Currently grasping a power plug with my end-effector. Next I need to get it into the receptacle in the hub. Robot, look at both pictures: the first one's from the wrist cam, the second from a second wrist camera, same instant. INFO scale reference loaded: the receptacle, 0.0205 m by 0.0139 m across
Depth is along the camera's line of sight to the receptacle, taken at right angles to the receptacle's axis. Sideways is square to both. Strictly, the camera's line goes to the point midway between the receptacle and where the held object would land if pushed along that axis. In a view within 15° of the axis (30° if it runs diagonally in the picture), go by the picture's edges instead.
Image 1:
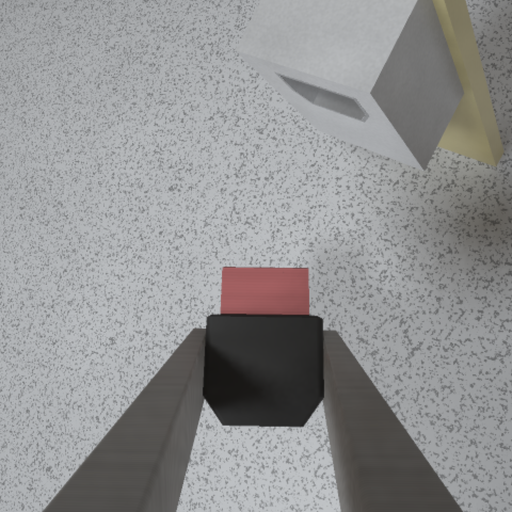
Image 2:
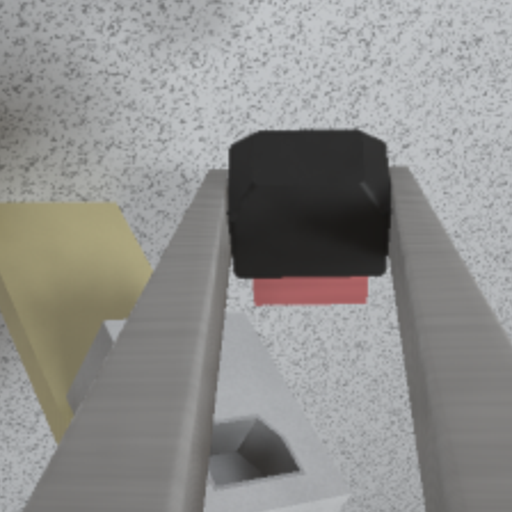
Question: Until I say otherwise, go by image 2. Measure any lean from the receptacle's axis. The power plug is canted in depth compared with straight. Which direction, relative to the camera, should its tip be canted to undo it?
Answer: Toward the camera
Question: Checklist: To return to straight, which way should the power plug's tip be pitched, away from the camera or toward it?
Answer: The tip should be pitched 28° toward the camera.
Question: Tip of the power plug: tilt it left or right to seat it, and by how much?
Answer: Left by 16°
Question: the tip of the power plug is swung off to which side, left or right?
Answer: right
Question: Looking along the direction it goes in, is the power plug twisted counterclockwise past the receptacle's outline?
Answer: No.
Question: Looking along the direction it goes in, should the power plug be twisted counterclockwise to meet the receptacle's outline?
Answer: Yes.
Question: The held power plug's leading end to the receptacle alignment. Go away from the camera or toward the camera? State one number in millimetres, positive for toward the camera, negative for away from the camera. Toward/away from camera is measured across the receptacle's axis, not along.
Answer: +1.6
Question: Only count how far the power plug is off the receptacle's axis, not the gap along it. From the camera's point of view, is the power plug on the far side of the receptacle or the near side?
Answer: The far side
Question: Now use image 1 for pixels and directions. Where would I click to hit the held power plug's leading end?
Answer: [265, 273]
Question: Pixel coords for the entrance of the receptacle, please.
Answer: [326, 99]
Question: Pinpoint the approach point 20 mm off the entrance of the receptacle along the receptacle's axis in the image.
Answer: [287, 175]
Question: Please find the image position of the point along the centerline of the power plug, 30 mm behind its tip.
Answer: [263, 405]
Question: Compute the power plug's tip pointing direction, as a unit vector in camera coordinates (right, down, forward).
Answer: [0.02, -0.95, 0.32]
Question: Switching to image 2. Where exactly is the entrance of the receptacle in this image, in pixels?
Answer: [244, 449]
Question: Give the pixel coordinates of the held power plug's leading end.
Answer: [310, 273]
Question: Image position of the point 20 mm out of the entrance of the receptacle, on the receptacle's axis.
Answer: [286, 383]
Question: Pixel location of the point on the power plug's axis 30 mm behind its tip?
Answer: [308, 172]
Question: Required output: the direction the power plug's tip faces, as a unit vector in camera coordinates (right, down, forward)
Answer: [0.01, 0.59, 0.81]
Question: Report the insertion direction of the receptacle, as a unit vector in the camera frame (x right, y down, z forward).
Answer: [-0.43, 0.74, 0.52]
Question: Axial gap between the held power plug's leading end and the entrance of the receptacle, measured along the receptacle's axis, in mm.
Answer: 42.9 mm
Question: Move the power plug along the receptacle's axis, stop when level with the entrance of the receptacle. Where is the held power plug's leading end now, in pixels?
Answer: [216, 425]
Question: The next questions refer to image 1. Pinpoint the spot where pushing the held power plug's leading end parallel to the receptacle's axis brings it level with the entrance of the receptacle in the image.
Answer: [347, 114]
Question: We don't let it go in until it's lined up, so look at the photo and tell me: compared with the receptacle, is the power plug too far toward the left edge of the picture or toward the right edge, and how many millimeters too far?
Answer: Toward the right edge, 6.0 mm
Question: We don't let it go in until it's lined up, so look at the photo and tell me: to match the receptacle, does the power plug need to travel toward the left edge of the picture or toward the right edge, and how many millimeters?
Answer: Toward the left edge, 6.0 mm
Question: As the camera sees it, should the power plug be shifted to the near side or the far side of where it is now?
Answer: the near side
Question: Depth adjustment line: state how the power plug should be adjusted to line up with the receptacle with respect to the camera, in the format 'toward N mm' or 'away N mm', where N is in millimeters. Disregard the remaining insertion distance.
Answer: toward 4.1 mm
